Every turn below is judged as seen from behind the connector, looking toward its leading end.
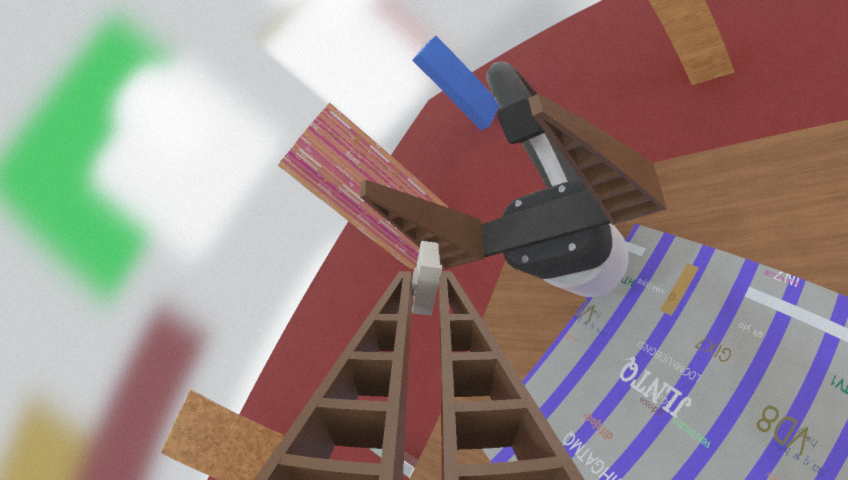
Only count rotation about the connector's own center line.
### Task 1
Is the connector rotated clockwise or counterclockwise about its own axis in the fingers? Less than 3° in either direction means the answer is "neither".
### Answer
clockwise
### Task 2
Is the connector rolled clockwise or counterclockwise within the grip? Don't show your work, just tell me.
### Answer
clockwise
